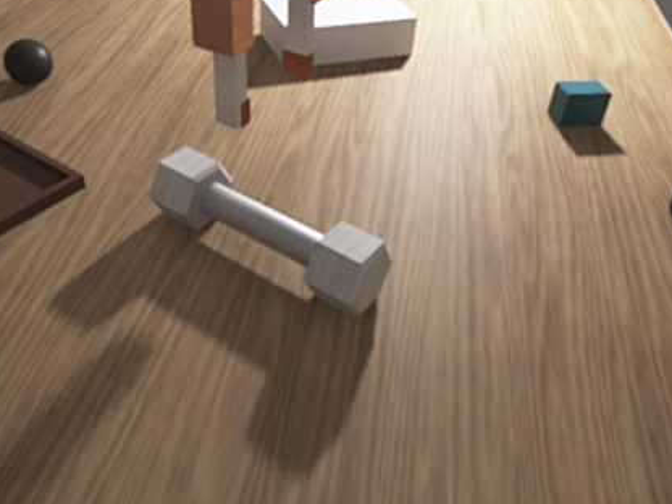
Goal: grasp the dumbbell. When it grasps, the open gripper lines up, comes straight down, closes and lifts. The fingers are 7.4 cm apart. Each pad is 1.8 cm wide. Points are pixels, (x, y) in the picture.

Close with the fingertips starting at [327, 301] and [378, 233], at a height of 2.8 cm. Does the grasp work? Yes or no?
No
